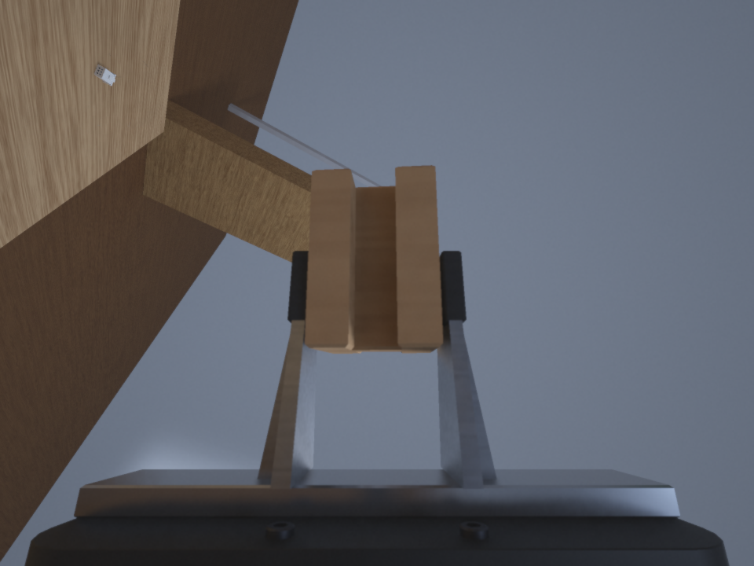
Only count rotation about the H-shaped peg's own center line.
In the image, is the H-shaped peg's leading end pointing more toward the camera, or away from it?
away
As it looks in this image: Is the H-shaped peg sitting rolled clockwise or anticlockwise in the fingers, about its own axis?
anticlockwise
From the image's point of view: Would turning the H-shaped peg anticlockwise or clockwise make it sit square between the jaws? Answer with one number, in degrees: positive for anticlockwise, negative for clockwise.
-4
